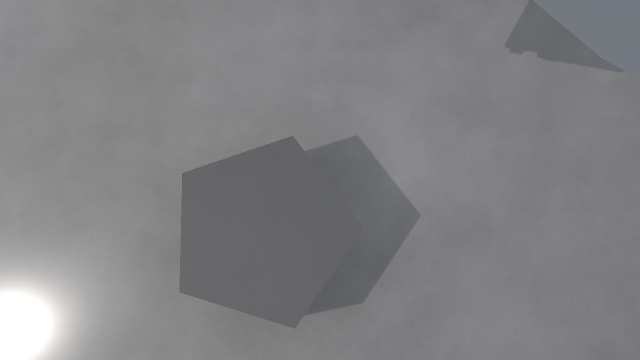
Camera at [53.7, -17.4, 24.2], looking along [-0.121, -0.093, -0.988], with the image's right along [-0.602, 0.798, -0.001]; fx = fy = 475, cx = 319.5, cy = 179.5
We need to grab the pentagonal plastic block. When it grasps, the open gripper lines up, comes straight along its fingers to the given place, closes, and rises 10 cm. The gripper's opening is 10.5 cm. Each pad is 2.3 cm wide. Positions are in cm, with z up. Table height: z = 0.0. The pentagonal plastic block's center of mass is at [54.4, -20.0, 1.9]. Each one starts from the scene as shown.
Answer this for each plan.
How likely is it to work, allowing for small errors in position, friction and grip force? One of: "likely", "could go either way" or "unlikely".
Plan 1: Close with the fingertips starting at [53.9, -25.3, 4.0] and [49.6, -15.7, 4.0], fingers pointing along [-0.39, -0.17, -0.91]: could go either way
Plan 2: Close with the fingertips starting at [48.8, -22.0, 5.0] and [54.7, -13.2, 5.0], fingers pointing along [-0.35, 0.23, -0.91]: unlikely
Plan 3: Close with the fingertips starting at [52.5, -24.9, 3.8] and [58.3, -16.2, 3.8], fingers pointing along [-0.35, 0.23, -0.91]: unlikely
